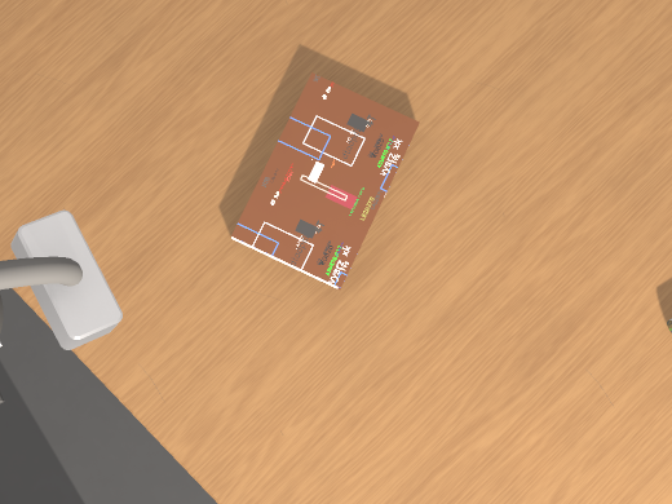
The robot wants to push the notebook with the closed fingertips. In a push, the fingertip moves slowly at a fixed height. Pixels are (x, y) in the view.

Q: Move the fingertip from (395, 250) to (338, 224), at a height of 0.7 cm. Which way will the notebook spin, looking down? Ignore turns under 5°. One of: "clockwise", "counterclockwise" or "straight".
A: clockwise
